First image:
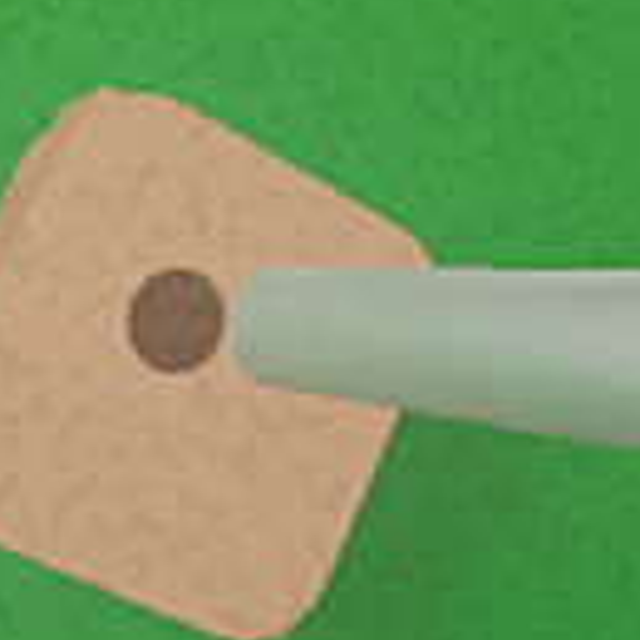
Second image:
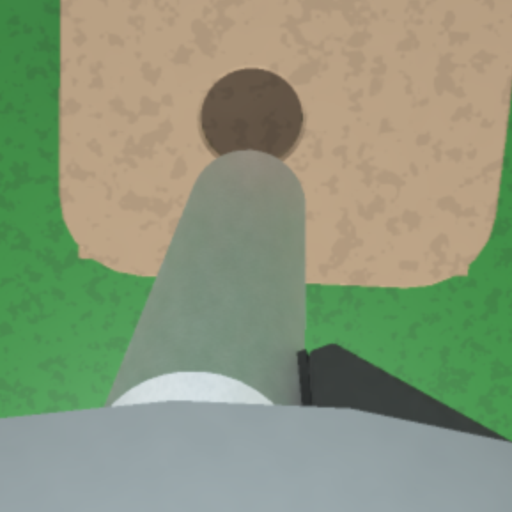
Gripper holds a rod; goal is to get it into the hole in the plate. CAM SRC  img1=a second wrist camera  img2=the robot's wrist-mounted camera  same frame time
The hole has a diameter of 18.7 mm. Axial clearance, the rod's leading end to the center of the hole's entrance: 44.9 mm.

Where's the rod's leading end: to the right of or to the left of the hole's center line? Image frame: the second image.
Left
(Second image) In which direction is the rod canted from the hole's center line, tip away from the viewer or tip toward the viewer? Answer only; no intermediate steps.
Away
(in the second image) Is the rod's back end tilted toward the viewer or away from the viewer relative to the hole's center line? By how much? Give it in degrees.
7.8 degrees toward
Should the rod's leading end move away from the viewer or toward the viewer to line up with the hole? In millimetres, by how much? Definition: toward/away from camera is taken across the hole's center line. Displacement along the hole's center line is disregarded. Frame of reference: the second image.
0.2 mm toward
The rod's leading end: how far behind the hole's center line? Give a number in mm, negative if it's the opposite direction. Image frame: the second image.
+0.2
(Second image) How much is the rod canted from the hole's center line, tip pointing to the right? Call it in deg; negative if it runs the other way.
+2.7
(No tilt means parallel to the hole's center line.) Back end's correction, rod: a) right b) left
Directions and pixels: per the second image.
a
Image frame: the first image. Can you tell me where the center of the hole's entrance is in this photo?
(180, 321)
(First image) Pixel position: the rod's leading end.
(274, 326)
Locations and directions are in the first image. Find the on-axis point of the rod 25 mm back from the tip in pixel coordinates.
(370, 335)
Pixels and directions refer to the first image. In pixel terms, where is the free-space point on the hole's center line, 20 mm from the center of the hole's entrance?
(217, 326)
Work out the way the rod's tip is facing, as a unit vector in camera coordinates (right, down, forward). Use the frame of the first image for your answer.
[-0.51, 0.02, 0.86]
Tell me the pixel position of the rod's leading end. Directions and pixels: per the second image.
(248, 204)
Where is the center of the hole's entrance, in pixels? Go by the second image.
(251, 118)
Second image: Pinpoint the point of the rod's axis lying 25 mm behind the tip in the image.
(240, 244)
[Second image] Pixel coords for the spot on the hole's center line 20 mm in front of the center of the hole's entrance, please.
(253, 152)
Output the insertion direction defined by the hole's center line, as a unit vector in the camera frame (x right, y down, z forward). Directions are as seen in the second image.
[-0.02, -0.36, 0.93]
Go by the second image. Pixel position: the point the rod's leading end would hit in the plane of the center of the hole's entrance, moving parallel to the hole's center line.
(245, 120)
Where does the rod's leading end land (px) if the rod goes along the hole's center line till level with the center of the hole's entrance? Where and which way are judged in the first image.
(181, 315)
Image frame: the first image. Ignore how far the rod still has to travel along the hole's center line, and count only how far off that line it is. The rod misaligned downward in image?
No
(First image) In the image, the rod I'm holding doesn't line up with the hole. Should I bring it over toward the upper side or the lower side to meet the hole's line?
lower
